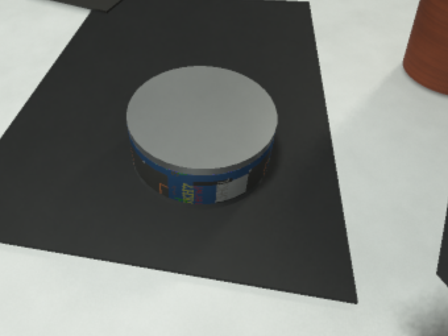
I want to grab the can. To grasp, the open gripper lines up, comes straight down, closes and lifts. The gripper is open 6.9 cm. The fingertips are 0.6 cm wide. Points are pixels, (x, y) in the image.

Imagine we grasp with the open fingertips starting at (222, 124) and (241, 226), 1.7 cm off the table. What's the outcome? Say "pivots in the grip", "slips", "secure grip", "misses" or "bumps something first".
bumps something first
